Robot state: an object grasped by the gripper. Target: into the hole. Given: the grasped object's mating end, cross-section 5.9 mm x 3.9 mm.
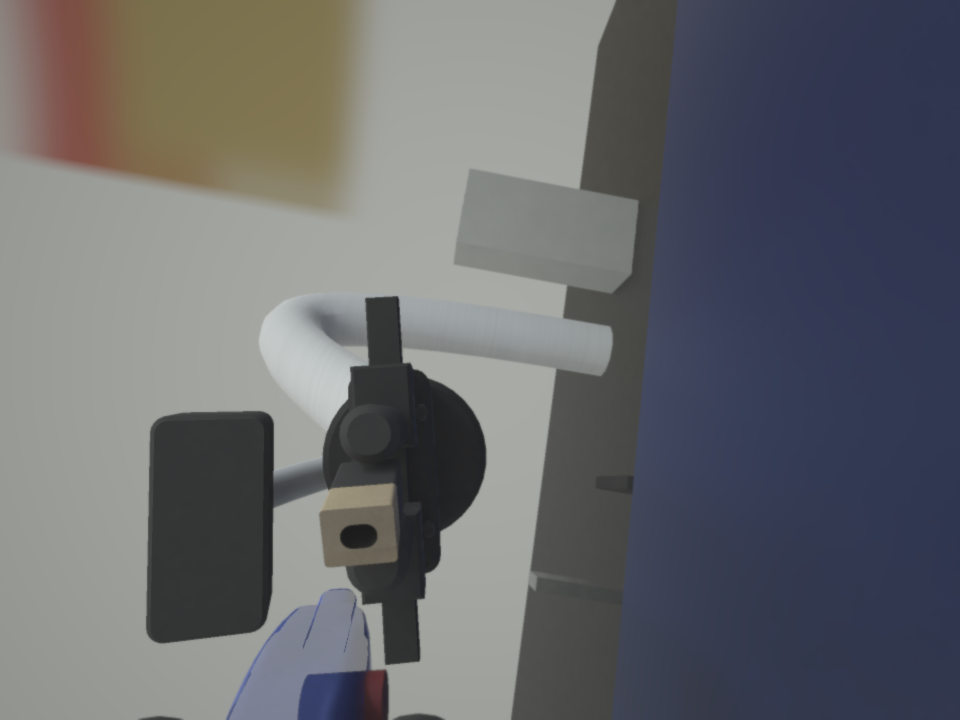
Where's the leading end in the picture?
(339, 598)
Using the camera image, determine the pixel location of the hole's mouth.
(358, 536)
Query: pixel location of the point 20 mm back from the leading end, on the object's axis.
(310, 693)
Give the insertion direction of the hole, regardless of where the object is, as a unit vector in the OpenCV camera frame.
[-0.08, -0.17, 0.98]
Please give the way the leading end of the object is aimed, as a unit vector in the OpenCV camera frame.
[-0.06, -0.17, 0.98]
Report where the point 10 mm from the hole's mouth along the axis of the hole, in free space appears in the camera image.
(351, 566)
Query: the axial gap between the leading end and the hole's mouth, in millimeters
10.7 mm
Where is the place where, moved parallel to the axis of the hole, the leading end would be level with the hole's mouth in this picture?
(348, 562)
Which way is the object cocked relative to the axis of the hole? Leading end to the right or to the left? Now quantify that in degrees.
right, 1°
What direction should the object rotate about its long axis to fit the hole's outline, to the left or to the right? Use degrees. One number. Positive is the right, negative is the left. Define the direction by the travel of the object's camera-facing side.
-1
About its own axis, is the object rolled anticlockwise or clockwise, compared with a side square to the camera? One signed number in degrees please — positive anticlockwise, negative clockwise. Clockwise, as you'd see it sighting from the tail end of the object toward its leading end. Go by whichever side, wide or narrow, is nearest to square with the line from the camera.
+19
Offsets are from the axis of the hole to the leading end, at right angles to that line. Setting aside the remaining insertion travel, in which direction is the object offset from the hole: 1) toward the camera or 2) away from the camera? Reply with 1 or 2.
2
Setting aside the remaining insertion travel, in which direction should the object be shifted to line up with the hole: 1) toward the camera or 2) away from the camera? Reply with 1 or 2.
1
